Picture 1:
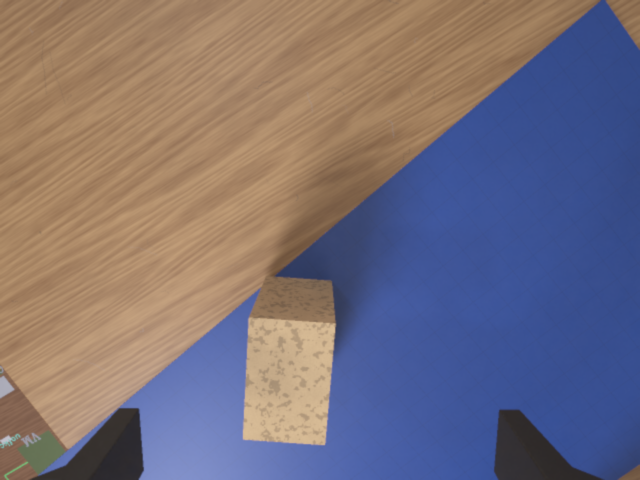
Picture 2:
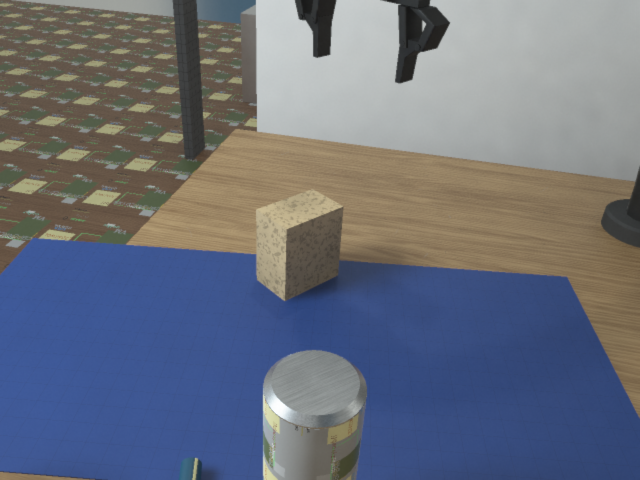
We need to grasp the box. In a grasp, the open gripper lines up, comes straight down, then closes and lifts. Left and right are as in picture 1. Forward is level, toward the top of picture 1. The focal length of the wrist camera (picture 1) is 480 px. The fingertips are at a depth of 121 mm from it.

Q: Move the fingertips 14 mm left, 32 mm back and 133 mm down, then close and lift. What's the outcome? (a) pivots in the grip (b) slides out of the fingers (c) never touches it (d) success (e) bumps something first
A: d
